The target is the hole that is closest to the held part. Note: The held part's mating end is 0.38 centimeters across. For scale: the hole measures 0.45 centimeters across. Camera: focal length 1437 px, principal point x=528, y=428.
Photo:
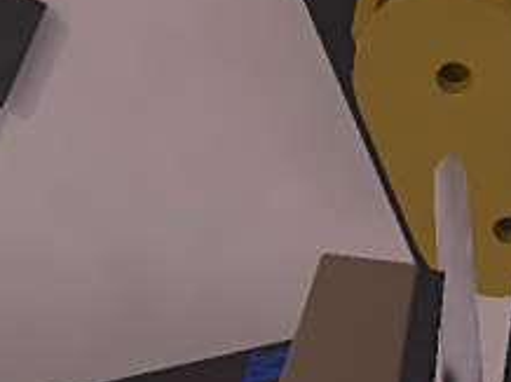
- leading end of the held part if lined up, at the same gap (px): x=449, y=150
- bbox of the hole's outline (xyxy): [436, 64, 471, 95]
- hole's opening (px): x=453, y=79

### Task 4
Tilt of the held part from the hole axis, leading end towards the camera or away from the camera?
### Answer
away

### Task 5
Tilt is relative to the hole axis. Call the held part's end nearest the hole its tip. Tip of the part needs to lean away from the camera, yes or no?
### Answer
No
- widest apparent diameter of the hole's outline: 35 px
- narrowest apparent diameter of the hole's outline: 31 px
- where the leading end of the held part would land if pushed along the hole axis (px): x=453, y=83
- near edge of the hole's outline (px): x=455, y=64
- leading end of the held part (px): x=448, y=153
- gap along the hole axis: 17.3 mm

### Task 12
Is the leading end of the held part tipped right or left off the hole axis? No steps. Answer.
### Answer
left
